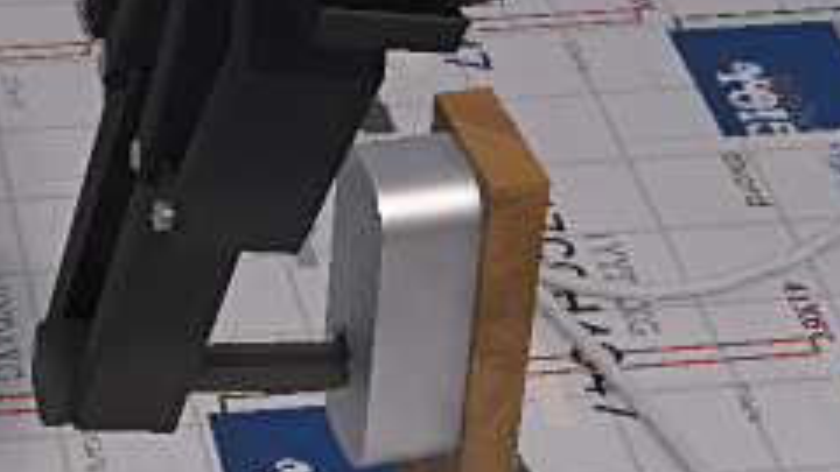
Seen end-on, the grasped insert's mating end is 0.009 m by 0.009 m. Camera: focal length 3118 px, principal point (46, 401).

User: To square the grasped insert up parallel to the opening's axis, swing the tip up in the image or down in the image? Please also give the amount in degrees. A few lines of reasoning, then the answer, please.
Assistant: Tip at (344, 364)
50 mm back along its center line: (53, 372)
If it were straight, that would be at (57, 403)
The difference has a component of 31.3 px up in the image
At about 5.98 px/mm, that's 31.3 / 5.98 = 5.2 mm
Its rear end leans asin(5.2 / 50) = 6° that way, so its tip points down in the image
Final answer: up, 6 deg
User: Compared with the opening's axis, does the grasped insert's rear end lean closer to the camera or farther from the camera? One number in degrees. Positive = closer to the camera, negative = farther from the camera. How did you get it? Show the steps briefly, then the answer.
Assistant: If it were straight, the grasped insert would be seen about 74° from end-on
It's seen about 76° from end-on
Its rear end leans 76 - 74 = 2° farther from the camera, so its tip points closer to the camera
Final answer: -2
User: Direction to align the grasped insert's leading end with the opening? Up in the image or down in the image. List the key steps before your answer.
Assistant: Tip at (344, 364), opening at (342, 347)
Gap along the axis ≈ 0.6 mm
Pushed straight in, it lands at (347, 364)
Its miss has a component of 17.0 px down in the image
Scale that way ≈ 5.88 px/mm
Offset = 17.0 / 5.88 = 2.9 mm
Final answer: up
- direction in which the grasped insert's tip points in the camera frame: [0.99, -0.03, 0.15]
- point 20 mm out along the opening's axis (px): (229, 363)
